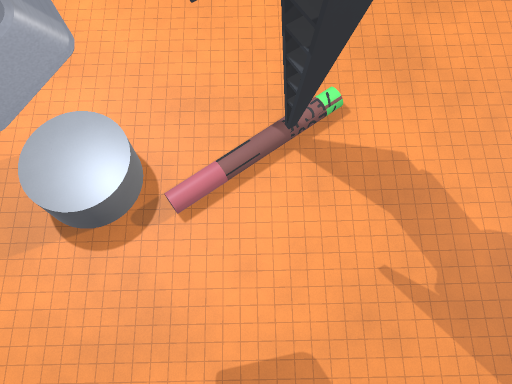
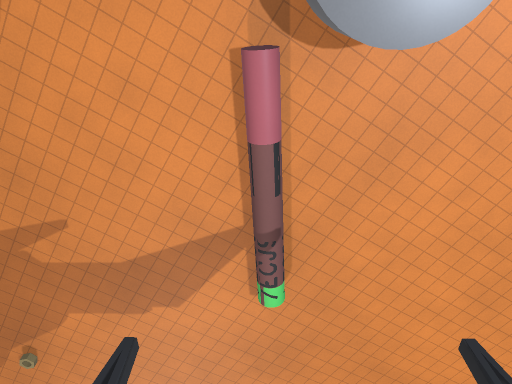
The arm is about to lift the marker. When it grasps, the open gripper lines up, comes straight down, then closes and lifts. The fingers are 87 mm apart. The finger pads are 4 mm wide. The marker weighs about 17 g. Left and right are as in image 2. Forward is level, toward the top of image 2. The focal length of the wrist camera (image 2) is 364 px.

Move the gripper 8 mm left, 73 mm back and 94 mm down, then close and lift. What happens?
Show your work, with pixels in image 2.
Open fingertips: (190, 294) and (336, 294)
Their height above the table: 8 mm
Way in: clear.
The fingers overlap it by 8 mm from their tips.
Width at the pads: 15 mm
Once gripped, the pads press on it about 5° from head-on.
Weight: about 17 g
Center of mass: (266, 194), 68 mm horizontally from the middle of where it's gripped
The pads can hold that.
Answer: It's held firmly, and lifts cleanly.

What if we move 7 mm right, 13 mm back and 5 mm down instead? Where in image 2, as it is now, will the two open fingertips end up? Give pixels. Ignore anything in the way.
(174, 357) and (466, 359)

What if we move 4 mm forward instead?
(135, 331) and (463, 332)

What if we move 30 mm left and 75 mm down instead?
(120, 204) and (311, 203)

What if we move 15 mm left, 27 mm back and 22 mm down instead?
(127, 341) and (369, 342)

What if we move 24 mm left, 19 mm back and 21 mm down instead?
(95, 327) and (345, 328)

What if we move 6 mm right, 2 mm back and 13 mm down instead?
(169, 313) and (455, 313)

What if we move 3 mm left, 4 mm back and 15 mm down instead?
(145, 311) and (423, 312)
